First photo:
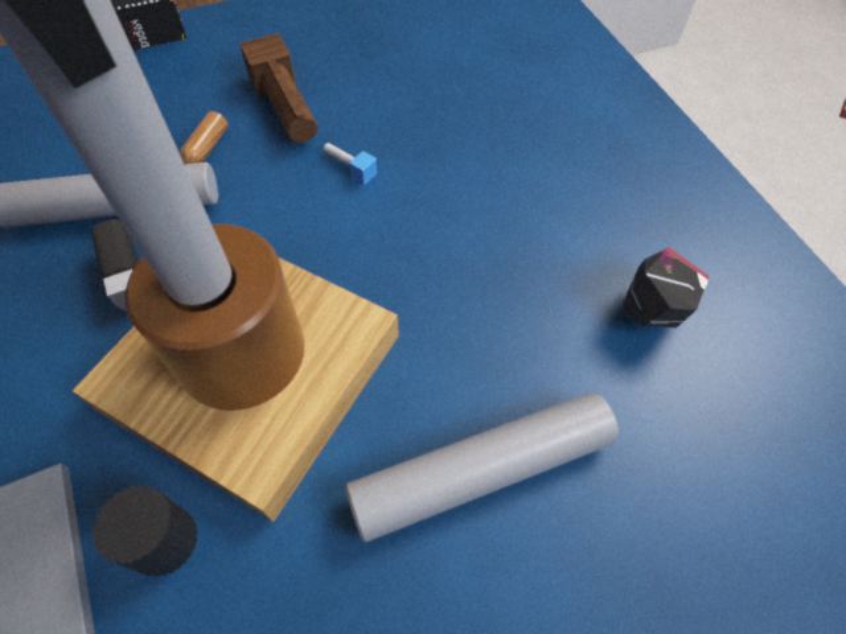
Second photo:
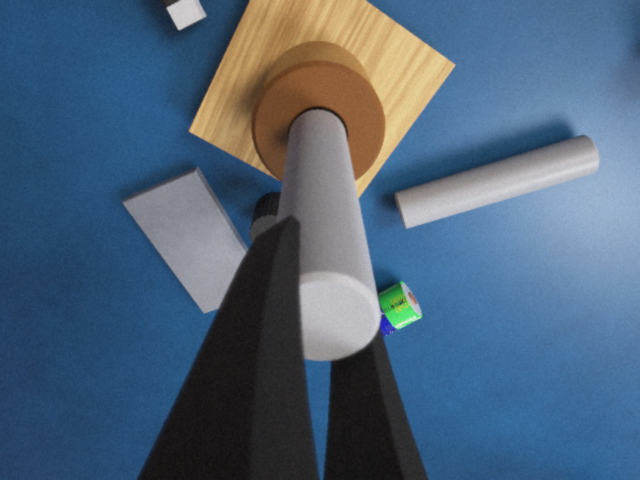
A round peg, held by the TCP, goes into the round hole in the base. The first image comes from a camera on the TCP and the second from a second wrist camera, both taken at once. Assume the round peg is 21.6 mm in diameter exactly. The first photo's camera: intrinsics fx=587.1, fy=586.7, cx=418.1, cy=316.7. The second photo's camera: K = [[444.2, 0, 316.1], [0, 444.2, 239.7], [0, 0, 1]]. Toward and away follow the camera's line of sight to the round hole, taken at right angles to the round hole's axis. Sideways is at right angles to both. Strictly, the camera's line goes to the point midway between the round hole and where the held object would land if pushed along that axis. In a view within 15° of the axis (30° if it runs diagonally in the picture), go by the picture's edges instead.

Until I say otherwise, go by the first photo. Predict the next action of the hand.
It's lined up and straight, so guide it straight in.
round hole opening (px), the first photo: (201, 282)
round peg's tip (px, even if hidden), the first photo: (199, 279)
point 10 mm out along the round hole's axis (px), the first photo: (191, 264)
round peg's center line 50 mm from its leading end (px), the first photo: (138, 167)
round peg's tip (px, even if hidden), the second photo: (317, 137)
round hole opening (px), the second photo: (317, 136)
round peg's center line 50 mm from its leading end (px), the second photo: (318, 194)
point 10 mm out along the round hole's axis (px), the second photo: (318, 145)
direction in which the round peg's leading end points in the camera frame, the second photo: [-0.01, -0.52, 0.85]
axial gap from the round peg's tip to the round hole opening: 1.5 mm
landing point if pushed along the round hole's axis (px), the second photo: (317, 135)
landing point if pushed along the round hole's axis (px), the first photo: (200, 282)
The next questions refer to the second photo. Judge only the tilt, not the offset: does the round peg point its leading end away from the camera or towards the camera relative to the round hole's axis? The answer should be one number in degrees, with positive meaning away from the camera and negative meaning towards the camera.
0
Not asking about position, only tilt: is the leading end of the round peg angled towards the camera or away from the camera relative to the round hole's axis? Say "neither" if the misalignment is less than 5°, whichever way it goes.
neither
